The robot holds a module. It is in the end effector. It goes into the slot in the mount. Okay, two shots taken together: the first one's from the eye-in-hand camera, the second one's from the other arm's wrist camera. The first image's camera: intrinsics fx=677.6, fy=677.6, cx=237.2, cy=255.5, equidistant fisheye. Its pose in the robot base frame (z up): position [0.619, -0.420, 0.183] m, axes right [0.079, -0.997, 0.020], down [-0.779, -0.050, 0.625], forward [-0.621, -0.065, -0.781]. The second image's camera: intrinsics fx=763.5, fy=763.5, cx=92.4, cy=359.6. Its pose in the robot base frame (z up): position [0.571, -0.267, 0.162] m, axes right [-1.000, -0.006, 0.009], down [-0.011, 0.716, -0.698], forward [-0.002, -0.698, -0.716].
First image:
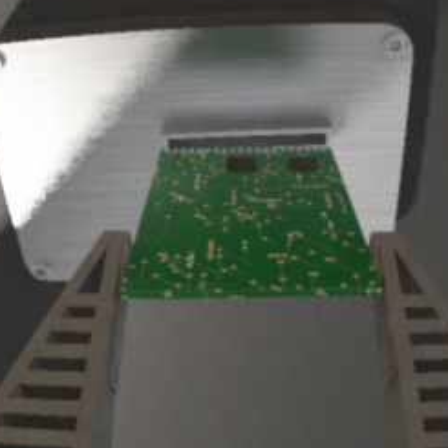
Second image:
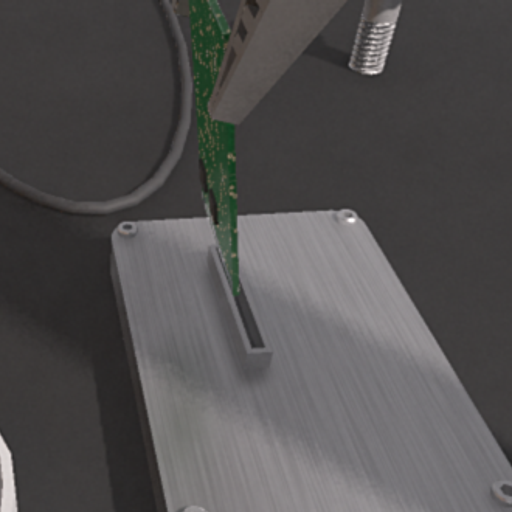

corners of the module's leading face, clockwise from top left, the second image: (202,199), (208,198), (239,294), (233,296)
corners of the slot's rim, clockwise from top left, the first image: (167,139), (326,133), (326,145), (168,151)
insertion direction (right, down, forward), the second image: [-0.01, 0.70, 0.72]
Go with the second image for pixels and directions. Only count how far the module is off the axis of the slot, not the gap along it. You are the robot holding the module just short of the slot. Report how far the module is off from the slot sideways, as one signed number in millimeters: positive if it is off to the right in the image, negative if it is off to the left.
-7.5 mm
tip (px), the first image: (246,150)
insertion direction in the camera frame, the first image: [-0.02, -0.62, 0.78]
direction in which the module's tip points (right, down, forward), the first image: [0.00, -0.48, 0.88]
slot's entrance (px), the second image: (238,294)
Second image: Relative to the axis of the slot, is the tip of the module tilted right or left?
right
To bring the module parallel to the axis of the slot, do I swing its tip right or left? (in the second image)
left
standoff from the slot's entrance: 1.90 cm
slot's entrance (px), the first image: (247,141)
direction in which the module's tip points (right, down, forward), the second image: [0.16, 0.67, 0.73]
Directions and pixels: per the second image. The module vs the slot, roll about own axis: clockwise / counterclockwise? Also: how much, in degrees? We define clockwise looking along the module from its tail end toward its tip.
1° clockwise
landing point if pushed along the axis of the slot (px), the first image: (243,115)
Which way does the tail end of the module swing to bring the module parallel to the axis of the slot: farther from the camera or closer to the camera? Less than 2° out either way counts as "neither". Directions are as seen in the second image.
farther
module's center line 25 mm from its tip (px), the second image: (215,163)
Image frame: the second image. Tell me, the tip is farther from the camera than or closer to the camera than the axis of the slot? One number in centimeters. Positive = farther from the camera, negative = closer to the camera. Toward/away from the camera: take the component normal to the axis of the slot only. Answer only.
-0.34
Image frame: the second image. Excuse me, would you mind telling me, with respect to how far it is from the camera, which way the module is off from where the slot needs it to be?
Too near the camera
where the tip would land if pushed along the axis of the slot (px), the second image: (211,297)
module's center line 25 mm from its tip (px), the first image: (247,190)
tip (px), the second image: (219,243)
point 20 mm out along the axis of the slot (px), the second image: (249,237)
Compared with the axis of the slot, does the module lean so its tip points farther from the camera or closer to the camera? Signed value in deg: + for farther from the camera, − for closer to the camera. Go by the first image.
10
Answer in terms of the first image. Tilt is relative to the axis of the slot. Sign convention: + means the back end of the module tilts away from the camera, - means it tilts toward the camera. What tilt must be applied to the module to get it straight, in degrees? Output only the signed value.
+10
